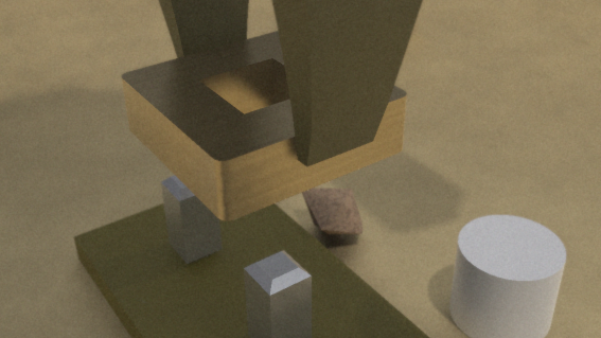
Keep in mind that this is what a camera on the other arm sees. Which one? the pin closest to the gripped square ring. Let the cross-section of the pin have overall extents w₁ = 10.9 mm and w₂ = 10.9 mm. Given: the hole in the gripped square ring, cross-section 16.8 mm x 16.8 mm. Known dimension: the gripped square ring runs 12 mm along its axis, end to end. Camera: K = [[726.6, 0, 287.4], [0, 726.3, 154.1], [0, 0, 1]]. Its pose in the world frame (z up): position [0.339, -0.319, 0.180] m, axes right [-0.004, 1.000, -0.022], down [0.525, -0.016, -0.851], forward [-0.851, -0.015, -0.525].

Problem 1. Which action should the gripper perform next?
It's lined up and straight, so push it straight on.
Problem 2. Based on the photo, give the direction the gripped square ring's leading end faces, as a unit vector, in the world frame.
[0.00, 0.00, -1.00]
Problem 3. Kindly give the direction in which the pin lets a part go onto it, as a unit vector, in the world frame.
[0.00, 0.00, -1.00]
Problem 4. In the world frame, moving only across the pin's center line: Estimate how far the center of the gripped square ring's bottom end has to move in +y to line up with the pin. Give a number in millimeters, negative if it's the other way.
+2.0
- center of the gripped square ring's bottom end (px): x=261, y=138
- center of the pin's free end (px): x=276, y=265
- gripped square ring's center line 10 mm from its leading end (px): x=259, y=93
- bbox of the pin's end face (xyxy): [255, 251, 298, 279]
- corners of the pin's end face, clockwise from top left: x=255, y=262, x=281, y=251, x=298, y=267, x=272, y=279
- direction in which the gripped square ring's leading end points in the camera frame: [0.02, 0.85, 0.53]
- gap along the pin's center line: 32.6 mm
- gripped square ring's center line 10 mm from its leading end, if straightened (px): x=259, y=93
